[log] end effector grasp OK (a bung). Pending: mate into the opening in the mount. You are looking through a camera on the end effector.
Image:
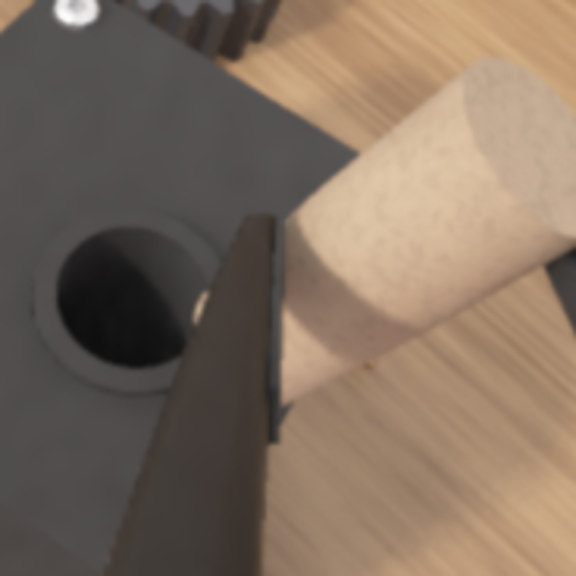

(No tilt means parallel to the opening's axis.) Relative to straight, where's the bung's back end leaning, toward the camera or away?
It's leaning away from the camera.
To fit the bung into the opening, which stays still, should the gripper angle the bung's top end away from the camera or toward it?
Angle the top end 9 degrees toward the camera.
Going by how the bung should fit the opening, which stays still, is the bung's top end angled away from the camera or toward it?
The top end is angled 9 degrees away from the camera.
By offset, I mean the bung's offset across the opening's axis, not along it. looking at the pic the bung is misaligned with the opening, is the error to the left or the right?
to the right
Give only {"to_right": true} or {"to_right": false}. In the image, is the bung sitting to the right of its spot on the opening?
{"to_right": true}
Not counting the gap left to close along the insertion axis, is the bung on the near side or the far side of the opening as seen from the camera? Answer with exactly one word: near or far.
near
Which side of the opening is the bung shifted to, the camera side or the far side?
The camera side, 2.3 mm.
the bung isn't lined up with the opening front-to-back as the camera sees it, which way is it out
forward, toward the camera
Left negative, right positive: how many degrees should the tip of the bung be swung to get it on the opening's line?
20°
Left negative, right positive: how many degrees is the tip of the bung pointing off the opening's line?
-20°
